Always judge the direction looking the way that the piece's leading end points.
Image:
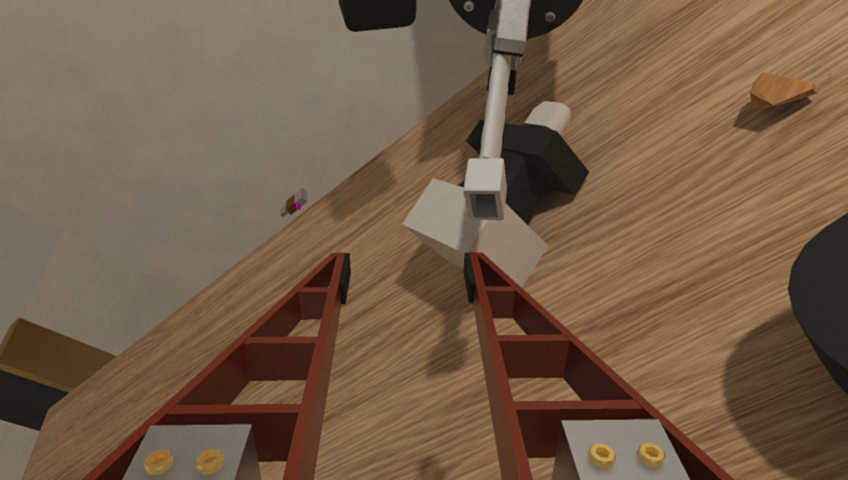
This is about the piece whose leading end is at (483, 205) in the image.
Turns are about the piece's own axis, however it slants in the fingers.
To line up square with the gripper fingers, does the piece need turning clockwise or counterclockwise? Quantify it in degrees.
Counterclockwise, 13.4°
